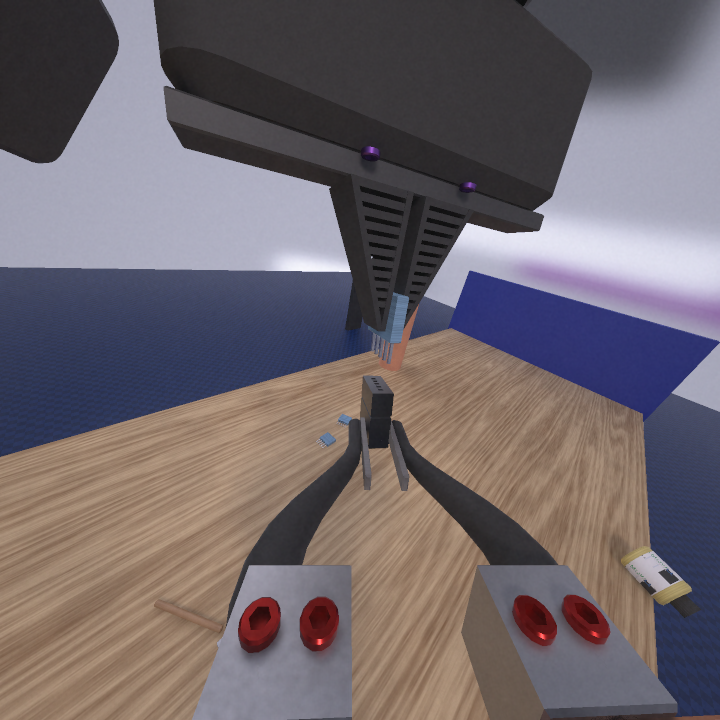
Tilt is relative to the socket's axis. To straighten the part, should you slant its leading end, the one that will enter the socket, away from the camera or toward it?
toward
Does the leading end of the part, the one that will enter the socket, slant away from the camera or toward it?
away
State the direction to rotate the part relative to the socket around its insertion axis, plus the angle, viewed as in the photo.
clockwise, 15°
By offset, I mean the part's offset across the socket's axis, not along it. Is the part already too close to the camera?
Yes
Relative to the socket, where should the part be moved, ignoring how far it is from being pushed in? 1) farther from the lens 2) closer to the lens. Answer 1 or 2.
1
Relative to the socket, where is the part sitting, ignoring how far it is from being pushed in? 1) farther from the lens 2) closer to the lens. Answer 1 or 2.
2
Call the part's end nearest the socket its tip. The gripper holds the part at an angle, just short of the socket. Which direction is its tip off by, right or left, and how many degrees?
Left, 4 degrees
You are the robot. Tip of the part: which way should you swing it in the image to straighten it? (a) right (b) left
a
